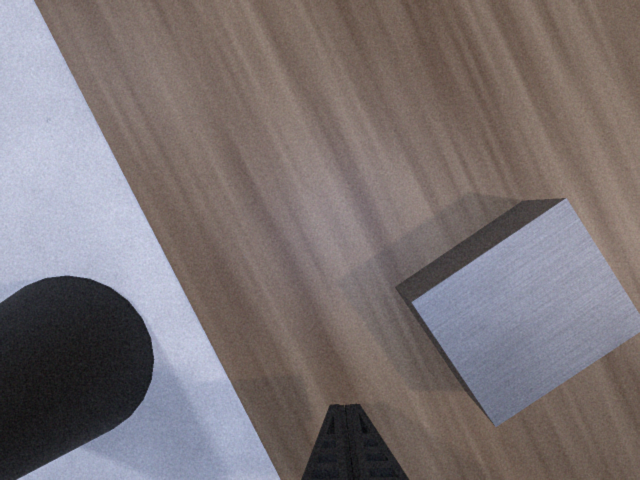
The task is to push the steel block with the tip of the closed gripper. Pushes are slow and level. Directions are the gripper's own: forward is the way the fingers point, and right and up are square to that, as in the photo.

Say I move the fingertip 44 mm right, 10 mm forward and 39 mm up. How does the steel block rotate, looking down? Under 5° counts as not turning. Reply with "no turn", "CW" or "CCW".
CW

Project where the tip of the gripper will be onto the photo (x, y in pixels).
(496, 286)

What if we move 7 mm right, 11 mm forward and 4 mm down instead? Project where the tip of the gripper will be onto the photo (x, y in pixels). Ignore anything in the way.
(363, 409)

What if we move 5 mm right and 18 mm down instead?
(359, 473)

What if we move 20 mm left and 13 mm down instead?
(277, 461)
